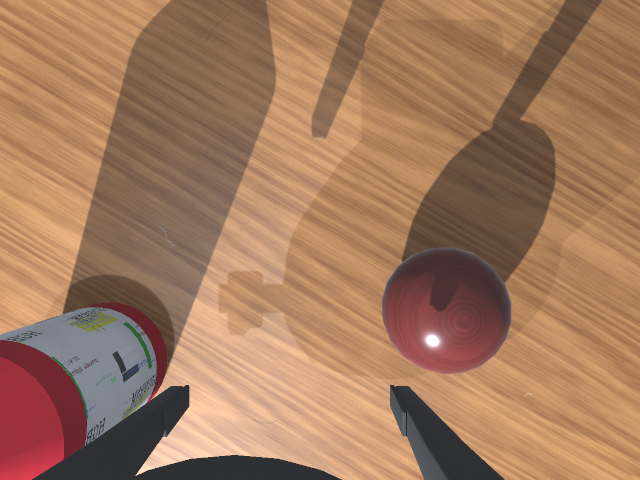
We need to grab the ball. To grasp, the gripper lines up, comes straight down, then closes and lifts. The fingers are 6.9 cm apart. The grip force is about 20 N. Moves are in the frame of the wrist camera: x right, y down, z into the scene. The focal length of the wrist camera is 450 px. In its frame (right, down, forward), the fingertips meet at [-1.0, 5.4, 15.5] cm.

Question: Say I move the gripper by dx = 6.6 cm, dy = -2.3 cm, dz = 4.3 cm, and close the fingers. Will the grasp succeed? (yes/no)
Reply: yes

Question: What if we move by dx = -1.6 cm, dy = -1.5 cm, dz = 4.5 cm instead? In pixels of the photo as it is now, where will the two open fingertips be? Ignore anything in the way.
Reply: [182, 327] and [337, 327]

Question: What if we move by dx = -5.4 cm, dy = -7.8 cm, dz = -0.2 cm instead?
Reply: [27, 167] and [230, 167]

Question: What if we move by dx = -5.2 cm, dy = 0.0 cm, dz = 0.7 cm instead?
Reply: [49, 389] and [241, 389]

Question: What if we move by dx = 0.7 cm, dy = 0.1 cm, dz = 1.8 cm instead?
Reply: [220, 382] and [400, 382]

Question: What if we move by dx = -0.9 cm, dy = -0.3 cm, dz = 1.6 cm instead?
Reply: [177, 373] and [359, 373]

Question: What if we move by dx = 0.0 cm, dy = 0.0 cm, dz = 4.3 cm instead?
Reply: [218, 361] and [374, 361]

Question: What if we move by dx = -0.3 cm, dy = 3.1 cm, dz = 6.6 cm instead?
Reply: [221, 412] and [361, 412]

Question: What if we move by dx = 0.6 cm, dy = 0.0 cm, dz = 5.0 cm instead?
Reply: [234, 357] and [386, 357]
